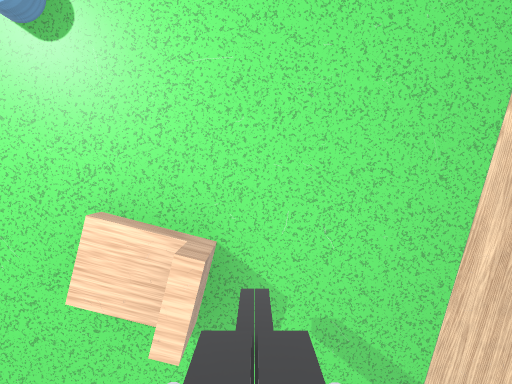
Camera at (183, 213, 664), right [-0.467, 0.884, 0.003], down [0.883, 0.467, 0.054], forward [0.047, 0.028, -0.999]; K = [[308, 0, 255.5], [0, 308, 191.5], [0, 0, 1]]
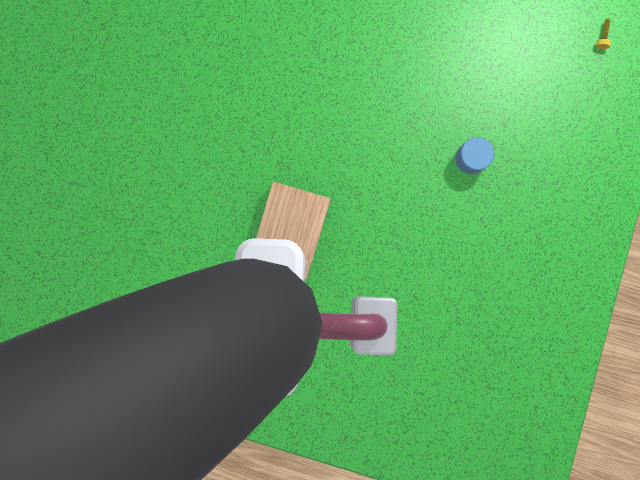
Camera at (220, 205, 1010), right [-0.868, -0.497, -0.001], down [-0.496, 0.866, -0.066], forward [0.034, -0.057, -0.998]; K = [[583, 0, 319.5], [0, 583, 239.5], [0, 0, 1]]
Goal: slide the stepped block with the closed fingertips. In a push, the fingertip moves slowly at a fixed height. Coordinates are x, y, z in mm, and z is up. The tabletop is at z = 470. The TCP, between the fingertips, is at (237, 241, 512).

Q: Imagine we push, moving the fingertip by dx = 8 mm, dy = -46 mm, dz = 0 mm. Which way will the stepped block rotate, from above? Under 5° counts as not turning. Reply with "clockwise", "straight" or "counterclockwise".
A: counterclockwise
